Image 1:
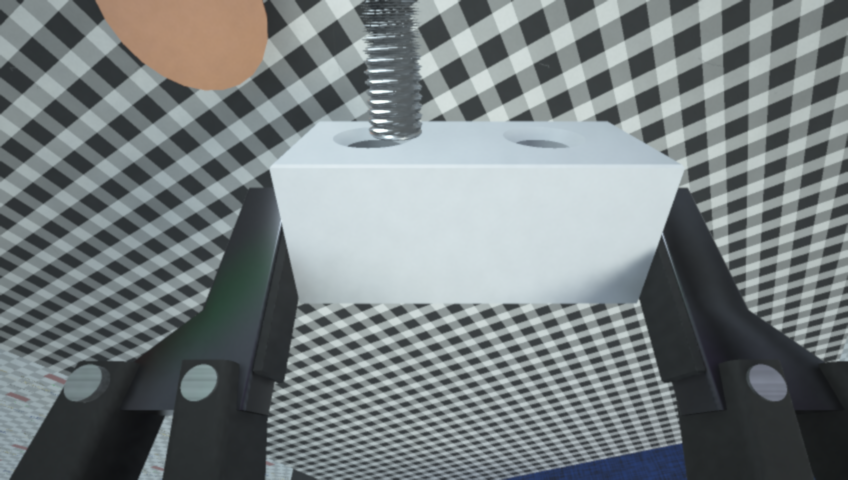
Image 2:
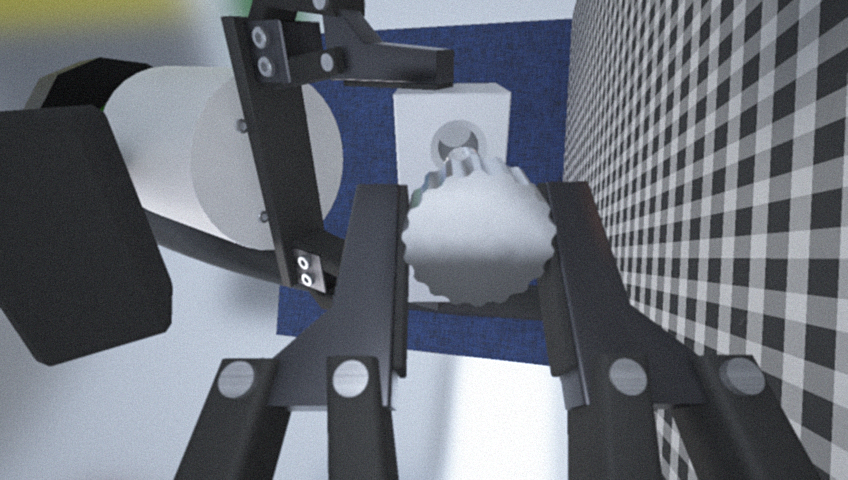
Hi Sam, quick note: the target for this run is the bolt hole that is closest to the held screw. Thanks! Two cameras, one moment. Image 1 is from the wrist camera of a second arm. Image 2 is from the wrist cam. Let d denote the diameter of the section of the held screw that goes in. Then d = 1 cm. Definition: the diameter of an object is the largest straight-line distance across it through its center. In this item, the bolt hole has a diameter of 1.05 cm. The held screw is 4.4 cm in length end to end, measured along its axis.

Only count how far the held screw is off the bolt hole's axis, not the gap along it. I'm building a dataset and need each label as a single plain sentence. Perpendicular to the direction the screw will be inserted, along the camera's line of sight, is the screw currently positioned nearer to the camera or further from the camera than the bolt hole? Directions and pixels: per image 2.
It is positioned further from the camera.
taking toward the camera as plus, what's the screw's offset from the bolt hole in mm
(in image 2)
-4.1 mm
